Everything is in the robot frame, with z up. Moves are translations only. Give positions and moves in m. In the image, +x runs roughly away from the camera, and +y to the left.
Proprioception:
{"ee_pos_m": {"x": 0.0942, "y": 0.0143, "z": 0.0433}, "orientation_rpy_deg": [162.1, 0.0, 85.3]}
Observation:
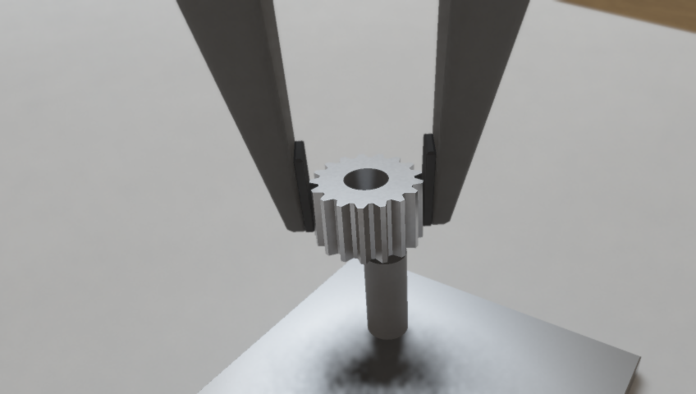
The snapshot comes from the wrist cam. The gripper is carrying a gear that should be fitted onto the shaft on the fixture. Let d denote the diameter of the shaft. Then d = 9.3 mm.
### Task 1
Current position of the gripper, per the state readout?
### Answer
{"x": 0.0942, "y": 0.0143, "z": 0.0433}
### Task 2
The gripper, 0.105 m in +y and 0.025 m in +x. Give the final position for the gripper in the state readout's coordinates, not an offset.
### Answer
{"x": 0.1192, "y": 0.1193, "z": 0.0433}
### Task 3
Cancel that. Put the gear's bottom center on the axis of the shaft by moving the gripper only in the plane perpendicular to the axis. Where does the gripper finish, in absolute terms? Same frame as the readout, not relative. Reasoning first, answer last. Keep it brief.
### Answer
Now at {"x": 0.0942, "y": 0.0143, "z": 0.0433}
Move by {"x": -0.0060, "y": -0.0027, "z": 0.0000}
x: 0.0942 - 0.0060 = 0.0882
y: 0.0143 - 0.0027 = 0.0116
z: 0.0433 + 0.0000 = 0.0433
So: {"x": 0.0882, "y": 0.0116, "z": 0.0433}
